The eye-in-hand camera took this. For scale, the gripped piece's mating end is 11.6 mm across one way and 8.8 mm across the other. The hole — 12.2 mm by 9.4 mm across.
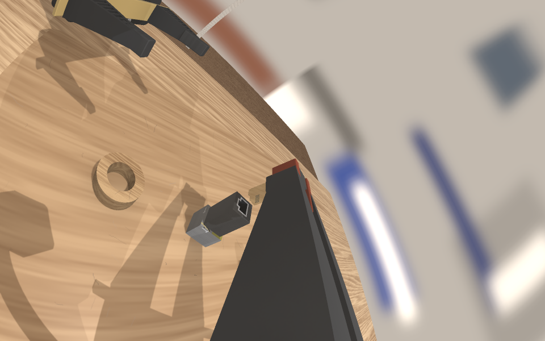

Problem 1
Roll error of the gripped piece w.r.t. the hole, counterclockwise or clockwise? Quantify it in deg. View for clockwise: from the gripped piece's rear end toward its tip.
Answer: Can't tell exactly from this view: somewhere between 3 degrees clockwise and 25 degrees counterclockwise. A closer look or another angle would help.
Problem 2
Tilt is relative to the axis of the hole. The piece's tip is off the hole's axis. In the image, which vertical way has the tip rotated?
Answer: Up
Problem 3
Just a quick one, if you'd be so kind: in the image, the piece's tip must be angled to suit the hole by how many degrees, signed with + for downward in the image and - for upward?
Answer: +7°
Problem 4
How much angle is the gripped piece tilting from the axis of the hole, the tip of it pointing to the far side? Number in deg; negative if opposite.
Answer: -4
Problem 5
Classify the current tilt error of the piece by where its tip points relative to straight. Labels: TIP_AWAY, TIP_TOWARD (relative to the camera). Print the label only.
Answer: TIP_TOWARD
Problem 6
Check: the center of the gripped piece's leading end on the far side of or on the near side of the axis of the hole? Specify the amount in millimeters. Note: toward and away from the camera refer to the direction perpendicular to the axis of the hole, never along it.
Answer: Near side, 2 mm
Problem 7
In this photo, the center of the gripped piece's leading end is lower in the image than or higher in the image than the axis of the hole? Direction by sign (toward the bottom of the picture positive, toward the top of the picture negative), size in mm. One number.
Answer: -3
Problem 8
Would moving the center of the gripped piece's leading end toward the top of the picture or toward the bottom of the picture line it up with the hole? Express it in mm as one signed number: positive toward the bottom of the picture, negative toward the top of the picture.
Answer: +3
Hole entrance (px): [243, 206]
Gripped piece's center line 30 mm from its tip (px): [289, 182]
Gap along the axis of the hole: 12 mm
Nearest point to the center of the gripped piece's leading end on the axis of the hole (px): [255, 200]
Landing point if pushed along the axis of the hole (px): [240, 203]
